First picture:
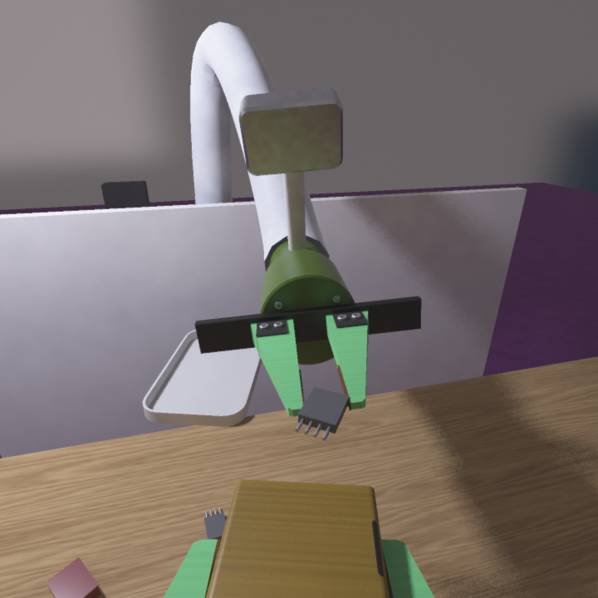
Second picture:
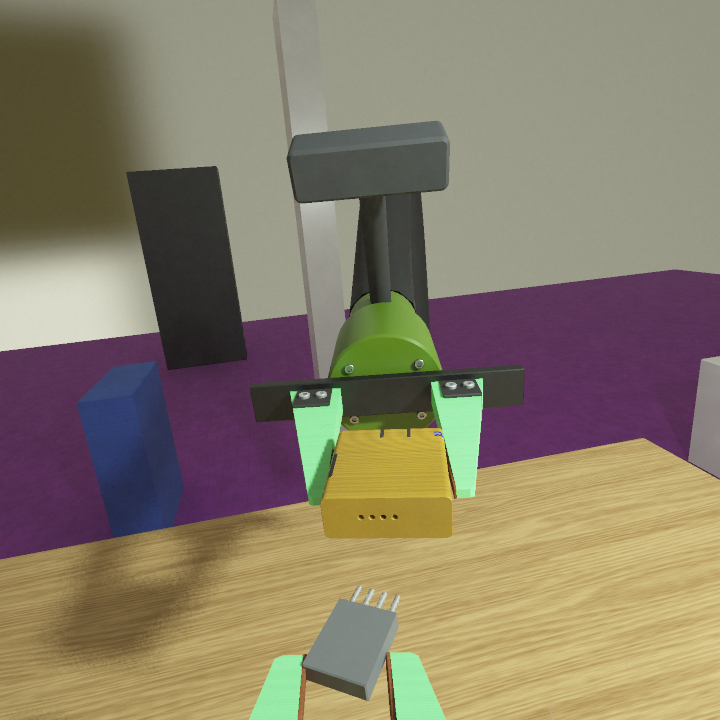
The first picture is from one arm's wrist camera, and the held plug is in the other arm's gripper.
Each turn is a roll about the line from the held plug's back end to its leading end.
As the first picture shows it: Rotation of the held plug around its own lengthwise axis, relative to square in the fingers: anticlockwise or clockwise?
Clockwise
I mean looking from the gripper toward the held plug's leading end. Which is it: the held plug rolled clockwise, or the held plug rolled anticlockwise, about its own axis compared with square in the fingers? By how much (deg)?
Anticlockwise, 8°
